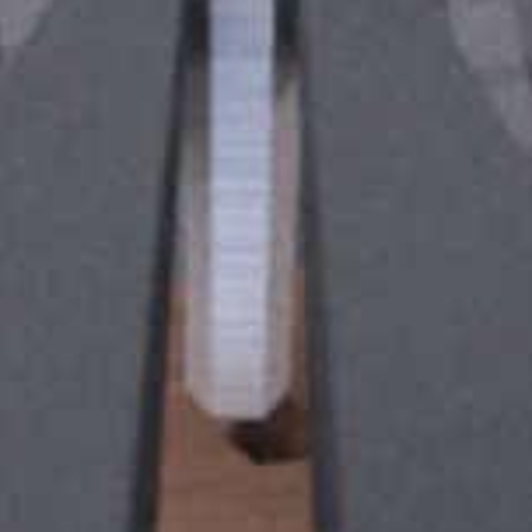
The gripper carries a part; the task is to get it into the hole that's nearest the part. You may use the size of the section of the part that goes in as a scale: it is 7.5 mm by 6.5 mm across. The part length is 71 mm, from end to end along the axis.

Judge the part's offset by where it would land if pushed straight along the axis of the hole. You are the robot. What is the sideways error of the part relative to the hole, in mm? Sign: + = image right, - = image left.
-2.9 mm
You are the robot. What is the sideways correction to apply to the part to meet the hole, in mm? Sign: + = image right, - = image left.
+2.9 mm
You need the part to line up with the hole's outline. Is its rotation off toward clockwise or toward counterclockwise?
It's off toward clockwise.
